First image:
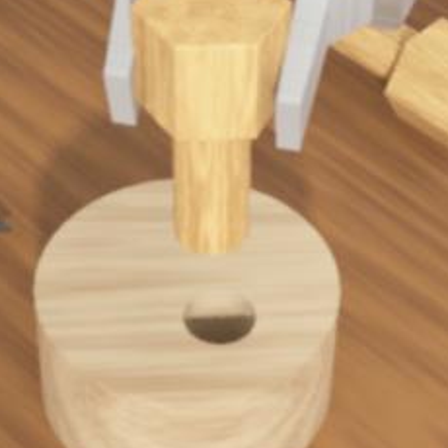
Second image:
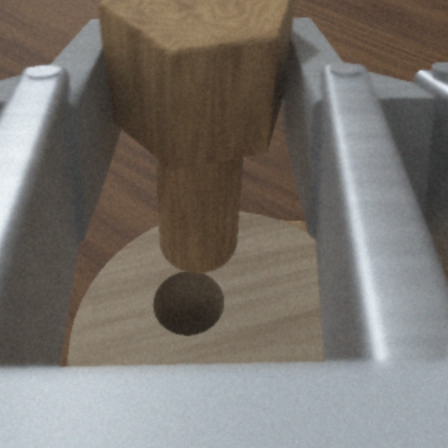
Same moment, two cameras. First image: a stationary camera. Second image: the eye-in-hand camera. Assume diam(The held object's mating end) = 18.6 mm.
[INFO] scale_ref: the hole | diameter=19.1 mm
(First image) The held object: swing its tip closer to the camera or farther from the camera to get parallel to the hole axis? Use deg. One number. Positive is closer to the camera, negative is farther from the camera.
-1

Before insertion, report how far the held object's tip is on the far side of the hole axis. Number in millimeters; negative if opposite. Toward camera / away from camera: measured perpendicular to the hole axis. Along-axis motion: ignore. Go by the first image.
2.5

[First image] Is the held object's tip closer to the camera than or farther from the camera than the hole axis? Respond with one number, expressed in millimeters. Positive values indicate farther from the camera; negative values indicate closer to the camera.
2.5

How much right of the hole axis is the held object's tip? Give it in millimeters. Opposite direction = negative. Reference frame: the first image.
-2.5

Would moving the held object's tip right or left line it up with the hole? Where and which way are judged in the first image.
Right

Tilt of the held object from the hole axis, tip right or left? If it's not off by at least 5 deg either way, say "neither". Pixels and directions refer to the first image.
neither

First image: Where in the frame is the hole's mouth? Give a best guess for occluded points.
x=219, y=316

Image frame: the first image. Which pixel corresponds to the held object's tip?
x=211, y=234

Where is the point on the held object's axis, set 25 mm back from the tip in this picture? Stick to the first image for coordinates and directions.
x=211, y=161

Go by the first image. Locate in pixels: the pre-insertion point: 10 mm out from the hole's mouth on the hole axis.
x=220, y=291

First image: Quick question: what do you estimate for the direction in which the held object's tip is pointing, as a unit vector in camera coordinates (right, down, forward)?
[-0.08, 0.70, 0.71]

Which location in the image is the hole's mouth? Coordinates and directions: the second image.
x=188, y=302

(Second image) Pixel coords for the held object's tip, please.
x=198, y=243

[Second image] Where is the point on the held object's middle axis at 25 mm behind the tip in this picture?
x=199, y=174

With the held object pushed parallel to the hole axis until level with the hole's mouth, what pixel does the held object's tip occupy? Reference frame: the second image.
x=199, y=308

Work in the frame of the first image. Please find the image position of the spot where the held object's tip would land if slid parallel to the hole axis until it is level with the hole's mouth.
x=210, y=309
